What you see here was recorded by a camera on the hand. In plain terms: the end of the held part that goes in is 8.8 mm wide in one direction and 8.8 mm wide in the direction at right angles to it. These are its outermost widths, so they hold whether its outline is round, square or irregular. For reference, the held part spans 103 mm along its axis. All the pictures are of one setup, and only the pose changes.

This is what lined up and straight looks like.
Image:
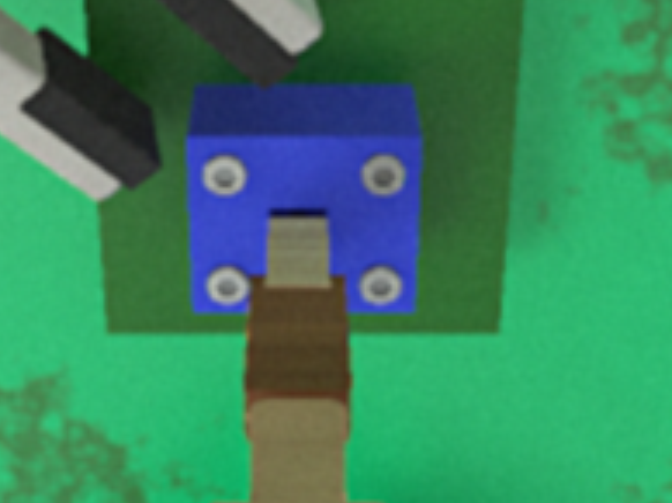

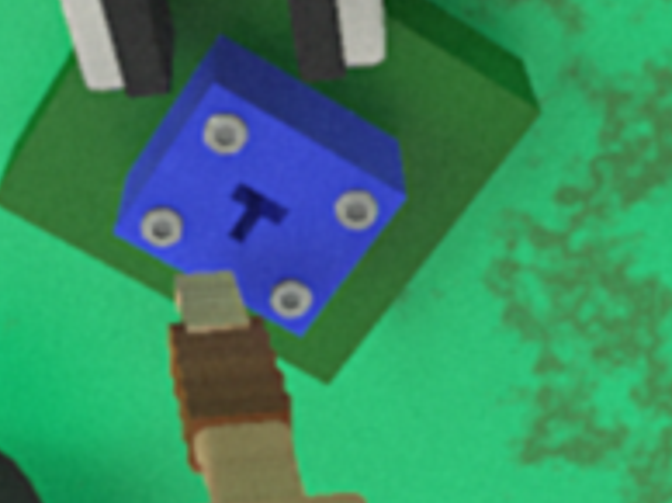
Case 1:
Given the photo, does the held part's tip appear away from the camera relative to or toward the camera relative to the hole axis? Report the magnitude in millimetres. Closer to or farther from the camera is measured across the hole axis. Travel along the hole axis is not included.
Away, 9.8 mm
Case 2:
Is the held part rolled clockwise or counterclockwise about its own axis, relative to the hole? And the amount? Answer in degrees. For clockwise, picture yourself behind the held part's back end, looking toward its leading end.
Counterclockwise, 33°
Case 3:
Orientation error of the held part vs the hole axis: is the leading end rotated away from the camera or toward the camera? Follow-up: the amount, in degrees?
Away, 8°

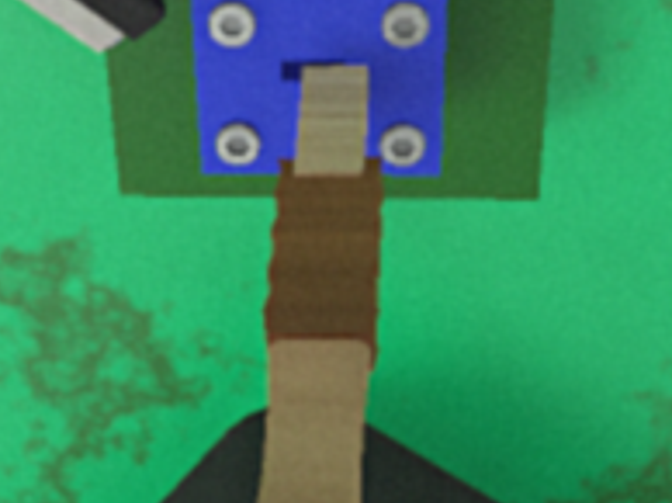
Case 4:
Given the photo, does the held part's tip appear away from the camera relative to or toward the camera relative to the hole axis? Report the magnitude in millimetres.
Toward, 1.1 mm
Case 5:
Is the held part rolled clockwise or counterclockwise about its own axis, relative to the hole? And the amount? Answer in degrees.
Counterclockwise, 2°
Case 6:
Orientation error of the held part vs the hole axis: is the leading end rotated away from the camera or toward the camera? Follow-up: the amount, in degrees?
Toward, 16°

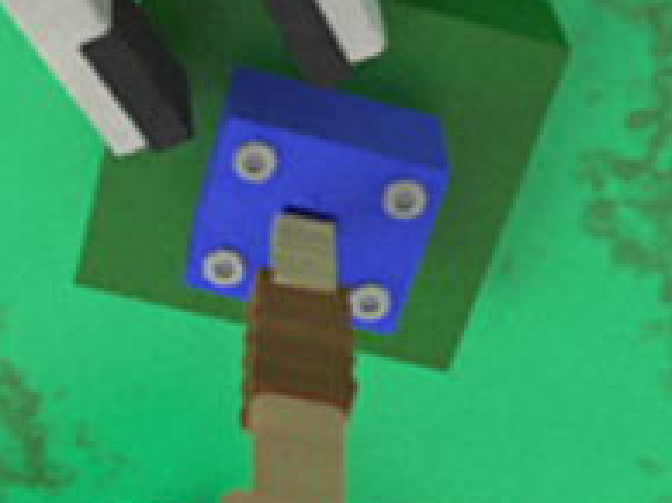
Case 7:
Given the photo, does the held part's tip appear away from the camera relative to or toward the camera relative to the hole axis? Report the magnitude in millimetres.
Toward, 1.9 mm
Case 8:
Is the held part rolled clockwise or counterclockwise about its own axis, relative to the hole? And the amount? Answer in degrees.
Counterclockwise, 2°
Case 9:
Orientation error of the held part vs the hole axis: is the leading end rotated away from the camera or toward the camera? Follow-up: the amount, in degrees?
0°
